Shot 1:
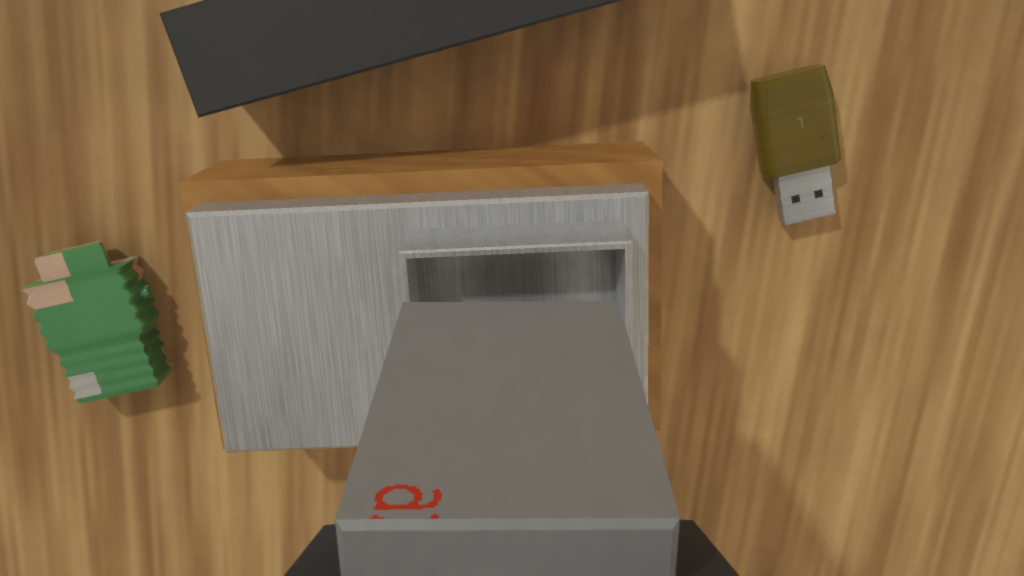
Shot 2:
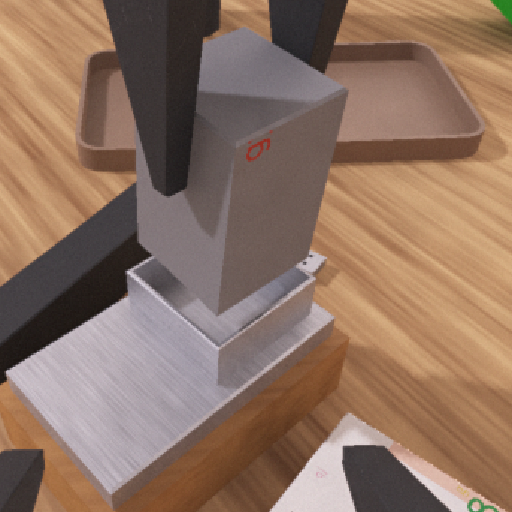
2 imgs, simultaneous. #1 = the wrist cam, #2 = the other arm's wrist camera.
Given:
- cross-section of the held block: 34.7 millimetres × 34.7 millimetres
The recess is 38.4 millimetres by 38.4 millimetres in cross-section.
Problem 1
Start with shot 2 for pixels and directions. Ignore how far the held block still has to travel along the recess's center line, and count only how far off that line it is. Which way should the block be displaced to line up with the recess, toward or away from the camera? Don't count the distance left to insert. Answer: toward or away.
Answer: away

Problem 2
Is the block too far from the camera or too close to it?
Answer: Too close to the camera, by 2.7 mm.

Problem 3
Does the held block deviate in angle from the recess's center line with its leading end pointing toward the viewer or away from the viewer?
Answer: Away

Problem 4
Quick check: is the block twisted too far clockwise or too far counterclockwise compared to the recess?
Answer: clockwise

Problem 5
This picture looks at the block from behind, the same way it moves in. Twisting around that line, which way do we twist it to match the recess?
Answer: Counterclockwise.

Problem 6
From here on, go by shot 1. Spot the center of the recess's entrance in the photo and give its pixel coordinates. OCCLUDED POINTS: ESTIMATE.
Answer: [520, 355]

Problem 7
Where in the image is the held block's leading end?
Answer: [511, 393]

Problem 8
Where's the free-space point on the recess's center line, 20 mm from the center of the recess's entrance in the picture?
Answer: [521, 402]

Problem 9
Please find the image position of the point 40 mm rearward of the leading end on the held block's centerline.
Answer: [509, 550]

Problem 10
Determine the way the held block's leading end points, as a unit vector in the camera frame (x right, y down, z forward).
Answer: [0.00, -0.38, 0.93]

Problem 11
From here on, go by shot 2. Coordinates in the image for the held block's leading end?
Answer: [222, 251]

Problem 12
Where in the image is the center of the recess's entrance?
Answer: [221, 274]

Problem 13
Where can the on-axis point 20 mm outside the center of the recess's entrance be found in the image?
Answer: [222, 224]

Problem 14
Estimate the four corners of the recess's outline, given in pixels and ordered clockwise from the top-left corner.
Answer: [132, 271], [222, 216], [310, 277], [218, 344]

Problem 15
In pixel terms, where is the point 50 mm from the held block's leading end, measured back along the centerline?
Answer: [238, 104]

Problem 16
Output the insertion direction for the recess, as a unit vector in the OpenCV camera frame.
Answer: [0.00, 0.72, 0.69]

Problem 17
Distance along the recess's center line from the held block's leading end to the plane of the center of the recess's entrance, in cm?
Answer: 1.19 cm

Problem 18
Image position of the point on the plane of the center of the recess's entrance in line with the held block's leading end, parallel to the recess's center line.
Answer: [221, 280]

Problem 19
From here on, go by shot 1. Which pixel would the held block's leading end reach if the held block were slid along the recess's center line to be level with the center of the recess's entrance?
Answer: [511, 366]

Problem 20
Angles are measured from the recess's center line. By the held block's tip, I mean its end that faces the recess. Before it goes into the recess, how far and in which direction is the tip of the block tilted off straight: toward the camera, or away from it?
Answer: 4.6° toward the camera

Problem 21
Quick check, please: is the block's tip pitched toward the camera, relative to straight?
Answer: Yes

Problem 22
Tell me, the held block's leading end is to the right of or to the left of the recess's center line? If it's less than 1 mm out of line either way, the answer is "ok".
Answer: Left
